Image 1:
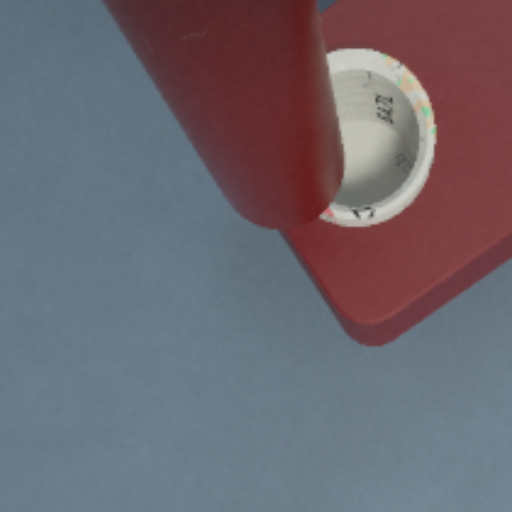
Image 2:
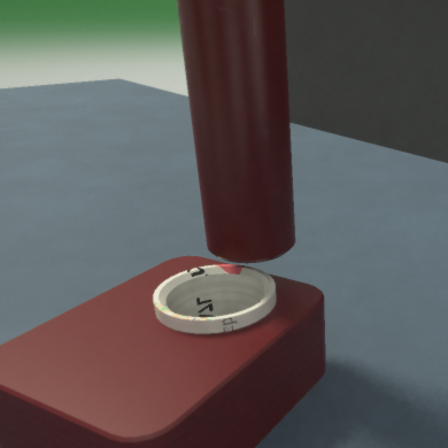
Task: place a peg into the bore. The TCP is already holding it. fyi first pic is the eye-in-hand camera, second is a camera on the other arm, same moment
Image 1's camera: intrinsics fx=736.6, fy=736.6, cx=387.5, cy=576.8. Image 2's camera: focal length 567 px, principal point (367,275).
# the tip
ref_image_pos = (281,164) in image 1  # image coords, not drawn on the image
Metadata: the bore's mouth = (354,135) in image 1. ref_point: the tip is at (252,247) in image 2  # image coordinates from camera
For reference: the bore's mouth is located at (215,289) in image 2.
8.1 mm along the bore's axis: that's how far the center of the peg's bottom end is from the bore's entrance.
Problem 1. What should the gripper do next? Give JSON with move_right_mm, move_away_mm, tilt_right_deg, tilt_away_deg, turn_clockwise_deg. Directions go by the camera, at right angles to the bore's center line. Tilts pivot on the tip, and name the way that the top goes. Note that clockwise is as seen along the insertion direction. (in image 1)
{"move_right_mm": 19.0, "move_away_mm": 5.4, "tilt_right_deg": 0, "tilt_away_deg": 0, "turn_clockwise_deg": 0}
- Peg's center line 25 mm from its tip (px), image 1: (260,111)
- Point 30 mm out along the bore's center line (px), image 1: (344,65)
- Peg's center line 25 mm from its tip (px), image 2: (246,179)
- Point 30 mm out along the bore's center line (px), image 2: (205,204)
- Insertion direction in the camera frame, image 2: [-0.01, 0.89, 0.45]
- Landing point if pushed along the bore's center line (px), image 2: (254,267)
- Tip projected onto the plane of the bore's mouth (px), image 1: (286,179)

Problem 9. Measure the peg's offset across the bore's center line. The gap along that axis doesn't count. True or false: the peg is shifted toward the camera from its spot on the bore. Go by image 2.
False

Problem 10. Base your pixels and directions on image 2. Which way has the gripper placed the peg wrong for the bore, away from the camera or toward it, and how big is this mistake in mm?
Away from the camera, 14.2 mm.
